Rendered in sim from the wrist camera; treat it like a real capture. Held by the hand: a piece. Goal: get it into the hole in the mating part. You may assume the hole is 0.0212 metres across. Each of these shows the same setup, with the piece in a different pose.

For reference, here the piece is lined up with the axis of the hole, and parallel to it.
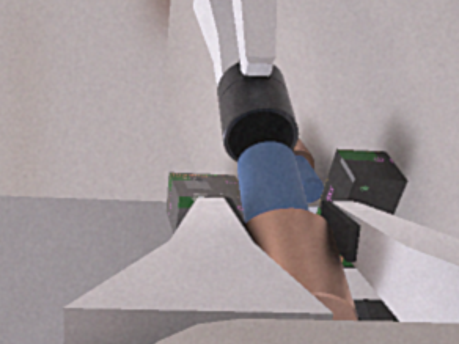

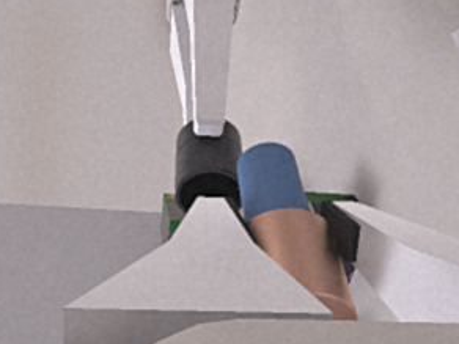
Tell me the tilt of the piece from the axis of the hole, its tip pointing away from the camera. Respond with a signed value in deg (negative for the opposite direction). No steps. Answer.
-1
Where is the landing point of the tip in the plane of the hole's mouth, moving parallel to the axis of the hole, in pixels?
x=264, y=152
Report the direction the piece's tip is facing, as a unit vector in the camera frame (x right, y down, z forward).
[-0.02, -0.70, 0.72]
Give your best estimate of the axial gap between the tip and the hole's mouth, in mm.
4 mm

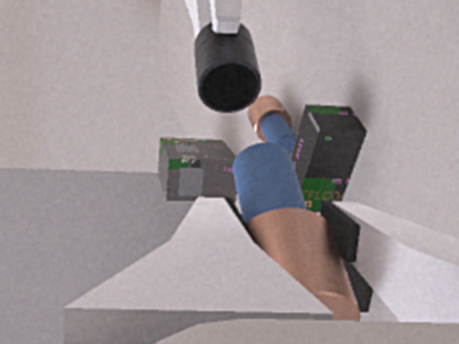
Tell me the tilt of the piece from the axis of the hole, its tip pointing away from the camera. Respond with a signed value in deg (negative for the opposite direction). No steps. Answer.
+2
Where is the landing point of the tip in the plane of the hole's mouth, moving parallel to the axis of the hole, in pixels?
x=243, y=71
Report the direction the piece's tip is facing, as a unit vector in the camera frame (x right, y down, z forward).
[-0.05, -0.69, 0.72]
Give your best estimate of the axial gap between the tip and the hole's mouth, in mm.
49 mm

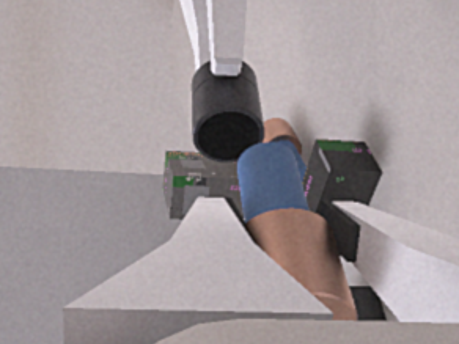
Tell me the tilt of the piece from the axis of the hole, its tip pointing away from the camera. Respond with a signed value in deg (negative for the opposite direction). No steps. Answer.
+3
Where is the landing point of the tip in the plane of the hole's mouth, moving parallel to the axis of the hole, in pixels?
x=260, y=124
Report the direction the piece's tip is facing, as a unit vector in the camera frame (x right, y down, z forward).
[-0.02, -0.70, 0.72]
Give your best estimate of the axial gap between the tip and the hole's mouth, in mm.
18 mm

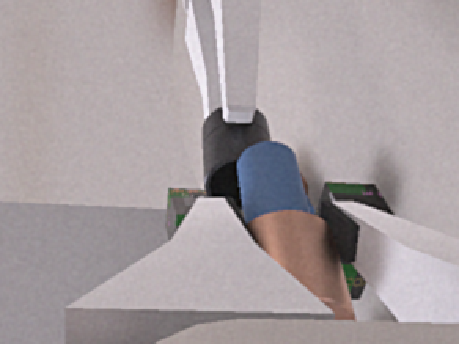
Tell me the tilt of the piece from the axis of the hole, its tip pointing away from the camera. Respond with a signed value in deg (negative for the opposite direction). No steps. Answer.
-2
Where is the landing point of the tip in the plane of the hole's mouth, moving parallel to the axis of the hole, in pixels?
x=264, y=152
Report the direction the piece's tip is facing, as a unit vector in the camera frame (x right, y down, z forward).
[-0.01, -0.72, 0.70]
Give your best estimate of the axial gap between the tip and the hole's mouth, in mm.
3 mm

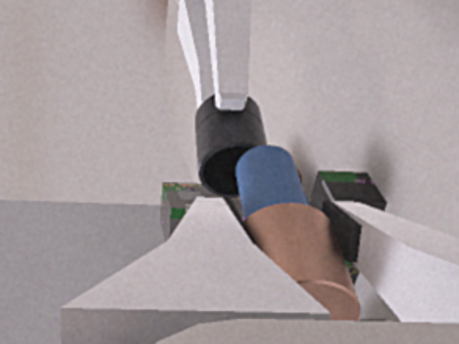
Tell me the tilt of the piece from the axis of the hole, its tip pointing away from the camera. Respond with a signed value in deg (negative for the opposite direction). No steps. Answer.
+4
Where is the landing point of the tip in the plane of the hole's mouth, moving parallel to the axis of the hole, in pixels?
x=261, y=150
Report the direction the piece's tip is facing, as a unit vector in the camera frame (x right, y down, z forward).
[-0.02, -0.64, 0.77]
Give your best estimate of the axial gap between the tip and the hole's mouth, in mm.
8 mm

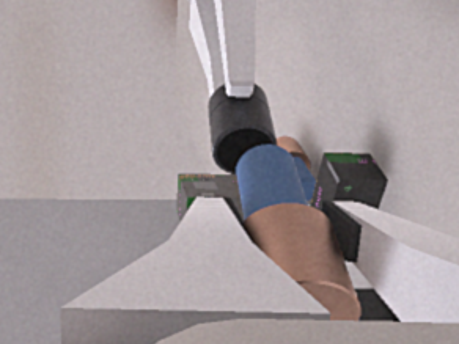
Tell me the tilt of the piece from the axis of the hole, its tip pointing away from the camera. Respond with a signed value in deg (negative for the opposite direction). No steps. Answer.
+4
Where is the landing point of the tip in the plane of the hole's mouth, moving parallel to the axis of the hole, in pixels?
x=253, y=109
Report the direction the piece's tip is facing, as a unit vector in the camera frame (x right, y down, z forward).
[-0.02, -0.65, 0.76]
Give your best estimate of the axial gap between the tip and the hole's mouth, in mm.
30 mm

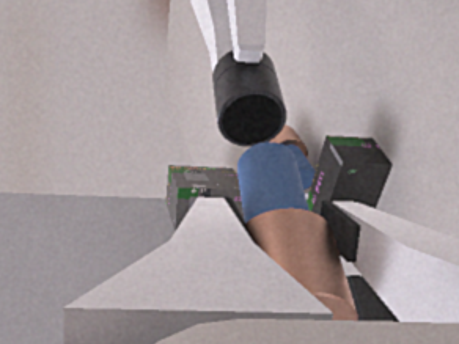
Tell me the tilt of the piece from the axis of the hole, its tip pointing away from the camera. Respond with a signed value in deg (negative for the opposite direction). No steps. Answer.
0
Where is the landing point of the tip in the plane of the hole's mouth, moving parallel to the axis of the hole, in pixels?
x=254, y=108
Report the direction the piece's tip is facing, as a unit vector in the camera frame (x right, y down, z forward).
[-0.02, -0.70, 0.72]
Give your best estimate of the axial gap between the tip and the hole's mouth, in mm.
29 mm
